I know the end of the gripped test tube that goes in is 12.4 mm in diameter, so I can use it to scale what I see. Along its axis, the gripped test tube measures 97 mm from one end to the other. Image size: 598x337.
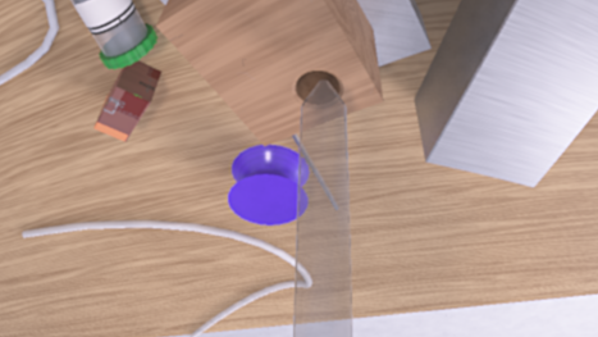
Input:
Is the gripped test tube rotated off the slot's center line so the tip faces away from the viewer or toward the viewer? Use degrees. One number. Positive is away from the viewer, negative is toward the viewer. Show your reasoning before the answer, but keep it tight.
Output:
Tip at x=323, y=83
50 mm back along its center line: x=323, y=227
If it were straight, that would be at x=324, y=220
The difference has a component of 8.1 px away from the viewer
At about 2.63 px/mm, that's 8.1 / 2.63 = 3.1 mm
Its back end leans asin(3.1 / 50) = 4° that way, so its tip points toward the viewer
=> -4

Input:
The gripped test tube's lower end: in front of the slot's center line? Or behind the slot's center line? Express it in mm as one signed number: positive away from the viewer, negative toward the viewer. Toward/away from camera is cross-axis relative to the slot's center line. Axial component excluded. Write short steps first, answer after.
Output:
Tip at x=323, y=83, slot at x=317, y=89
Gap along the axis ≈ 7.3 mm
Pushed straight in, it lands at x=323, y=69
Its miss has a component of 20.7 px toward the viewer
Scale that way ≈ 2.56 px/mm
Offset = 20.7 / 2.56 = 8.1 mm
=> -8.1
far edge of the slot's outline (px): x=317, y=106
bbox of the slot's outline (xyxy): [295, 72, 340, 106]
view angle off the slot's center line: 38 degrees
